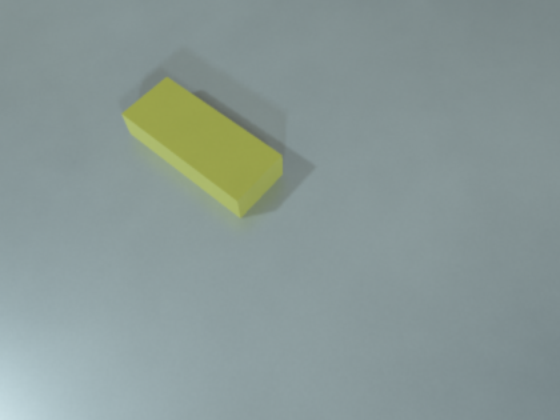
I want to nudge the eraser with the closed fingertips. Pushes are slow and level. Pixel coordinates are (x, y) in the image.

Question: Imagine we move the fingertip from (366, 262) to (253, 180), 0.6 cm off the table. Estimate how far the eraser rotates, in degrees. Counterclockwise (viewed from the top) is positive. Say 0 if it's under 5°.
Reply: 0
